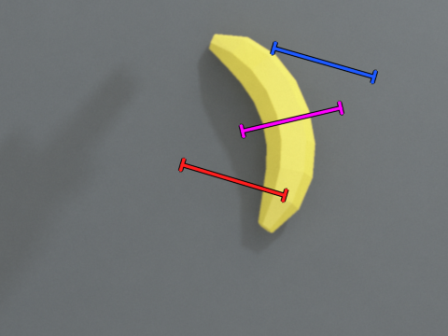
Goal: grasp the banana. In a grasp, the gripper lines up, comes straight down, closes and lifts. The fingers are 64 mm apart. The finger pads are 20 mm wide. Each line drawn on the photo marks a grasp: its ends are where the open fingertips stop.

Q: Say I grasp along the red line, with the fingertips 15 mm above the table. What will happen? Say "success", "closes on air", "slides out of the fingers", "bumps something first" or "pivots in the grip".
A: bumps something first
